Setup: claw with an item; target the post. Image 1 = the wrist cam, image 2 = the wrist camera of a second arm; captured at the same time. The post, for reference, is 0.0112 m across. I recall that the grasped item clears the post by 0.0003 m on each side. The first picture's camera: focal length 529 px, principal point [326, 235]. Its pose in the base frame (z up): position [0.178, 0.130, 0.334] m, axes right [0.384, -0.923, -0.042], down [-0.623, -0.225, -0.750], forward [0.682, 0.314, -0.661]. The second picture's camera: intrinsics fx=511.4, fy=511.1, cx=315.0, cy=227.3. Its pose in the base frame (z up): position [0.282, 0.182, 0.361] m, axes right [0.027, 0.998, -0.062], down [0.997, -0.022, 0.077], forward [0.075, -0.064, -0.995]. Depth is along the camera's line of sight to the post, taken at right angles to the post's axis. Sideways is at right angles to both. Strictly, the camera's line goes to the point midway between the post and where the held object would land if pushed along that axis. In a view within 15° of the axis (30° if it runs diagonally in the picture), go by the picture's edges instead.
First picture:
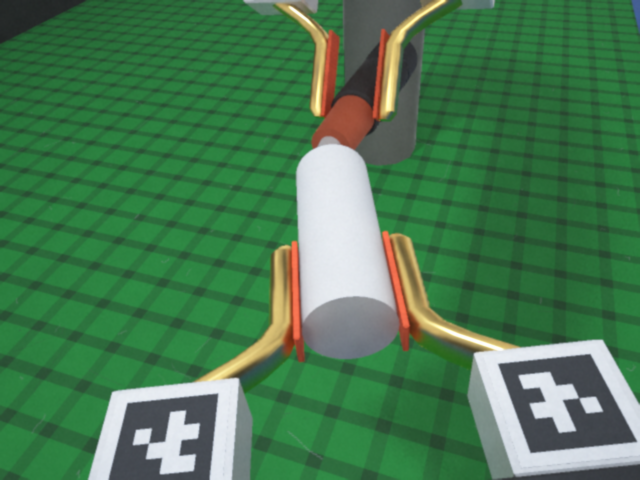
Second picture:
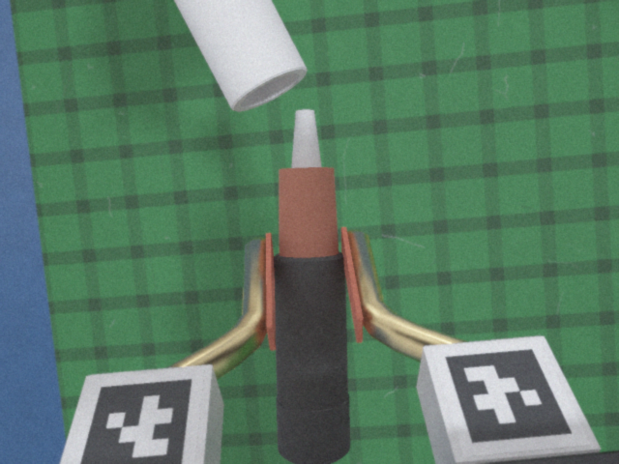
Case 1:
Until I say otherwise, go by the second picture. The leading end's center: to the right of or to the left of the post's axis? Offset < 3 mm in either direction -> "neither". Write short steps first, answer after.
Leading end at [270, 91], post at [305, 111]
Gap along the axis ≈ 3.4 mm
Pushed straight on, it lands at [270, 110]
Its miss has a component of 34.1 px to the left
Scale that way ≈ 5.51 px/mm
Offset = 34.1 / 5.51 = 6.2 mm
Final answer: Left

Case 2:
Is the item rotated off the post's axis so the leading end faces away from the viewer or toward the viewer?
Toward

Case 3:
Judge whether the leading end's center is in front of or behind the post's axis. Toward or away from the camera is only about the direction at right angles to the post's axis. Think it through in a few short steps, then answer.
The second picture: leading end at [270, 91], post at [305, 111]
The first picture: leading end at [331, 174], post at [313, 170]
Let g be the gap along the axis, d the offset away from the second picture's camera, and s the offset to the right in the second picture
s ≈ -6.2 mm
In the second picture it looks 3.7 mm out along the axis: 0.99 g - 0.16 d - 0.01 s = 3.7
In the first picture it looks -1.7 mm out along the axis: 0.67 g + 0.58 d + 0.46 s = -1.7
Solving: g = 3.4 mm, d = -1.9 mm
Final answer: In front

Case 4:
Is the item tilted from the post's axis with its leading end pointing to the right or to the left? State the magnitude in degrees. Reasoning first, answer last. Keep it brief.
Leading end at [270, 91]
10 mm back along its center line: [243, 40]
If it were straight, that would be at [268, 34]
The difference has a component of 24.8 px to the left
At about 5.64 px/mm, that's 24.8 / 5.64 = 4.4 mm
Its rear end leans asin(4.4 / 10) = 26° that way, so its leading end points to the right
Final answer: 26° right
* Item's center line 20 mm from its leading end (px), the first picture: [338, 234]
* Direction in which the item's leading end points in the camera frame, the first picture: [-0.06, -0.65, 0.75]
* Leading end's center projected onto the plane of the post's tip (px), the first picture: [337, 165]
